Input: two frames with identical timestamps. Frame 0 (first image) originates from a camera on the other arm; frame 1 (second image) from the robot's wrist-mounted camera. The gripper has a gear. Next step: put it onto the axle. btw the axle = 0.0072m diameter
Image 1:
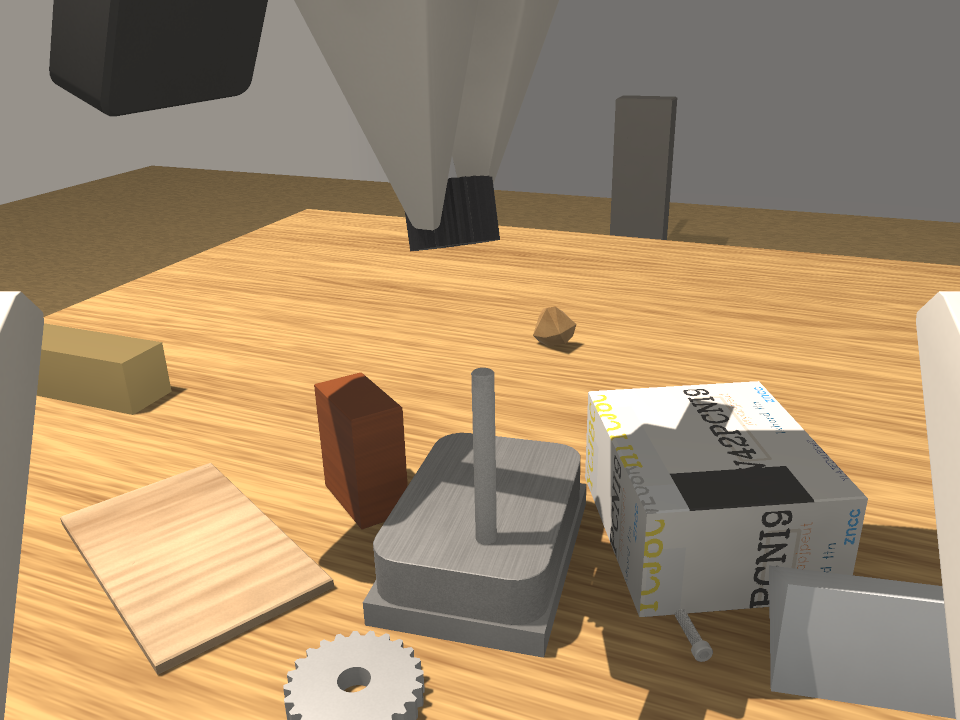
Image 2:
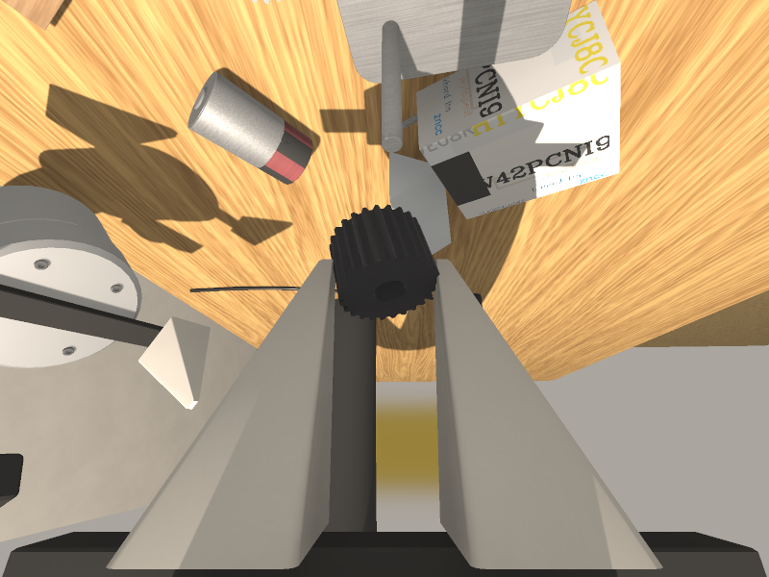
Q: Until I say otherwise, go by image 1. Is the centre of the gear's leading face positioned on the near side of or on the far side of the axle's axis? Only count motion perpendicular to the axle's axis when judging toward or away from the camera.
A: near side
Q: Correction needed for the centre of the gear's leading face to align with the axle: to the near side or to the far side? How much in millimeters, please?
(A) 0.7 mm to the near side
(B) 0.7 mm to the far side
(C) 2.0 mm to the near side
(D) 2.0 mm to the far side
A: D
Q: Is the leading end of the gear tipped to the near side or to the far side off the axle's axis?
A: near side
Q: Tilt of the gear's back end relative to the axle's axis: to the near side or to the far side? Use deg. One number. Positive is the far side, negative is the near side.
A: +17
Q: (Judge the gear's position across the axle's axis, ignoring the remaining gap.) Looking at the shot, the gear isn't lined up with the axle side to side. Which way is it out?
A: Left
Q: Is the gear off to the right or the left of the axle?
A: It's off to the left.
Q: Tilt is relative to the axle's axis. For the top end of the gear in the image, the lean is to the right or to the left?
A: left
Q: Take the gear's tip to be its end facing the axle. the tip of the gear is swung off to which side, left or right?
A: right
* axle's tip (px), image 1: (482, 371)
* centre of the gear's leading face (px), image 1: (455, 245)
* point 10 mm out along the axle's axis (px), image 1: (482, 341)
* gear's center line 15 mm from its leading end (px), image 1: (448, 192)
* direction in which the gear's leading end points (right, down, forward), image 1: [0.13, 0.99, 0.11]
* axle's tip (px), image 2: (391, 145)
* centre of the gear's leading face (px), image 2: (375, 241)
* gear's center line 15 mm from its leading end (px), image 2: (387, 283)
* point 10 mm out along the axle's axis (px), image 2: (392, 168)
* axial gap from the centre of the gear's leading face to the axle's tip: 40.9 mm
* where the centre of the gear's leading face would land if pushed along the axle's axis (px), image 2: (376, 132)
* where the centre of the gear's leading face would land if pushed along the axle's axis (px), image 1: (459, 375)
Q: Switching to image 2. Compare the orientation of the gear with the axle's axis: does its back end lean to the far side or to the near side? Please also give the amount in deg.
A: near side, 13 degrees
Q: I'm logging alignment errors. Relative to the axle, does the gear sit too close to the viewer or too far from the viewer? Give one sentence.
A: It sits too close to the viewer.
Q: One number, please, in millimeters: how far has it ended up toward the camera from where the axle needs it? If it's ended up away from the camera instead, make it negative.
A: +5.5 mm
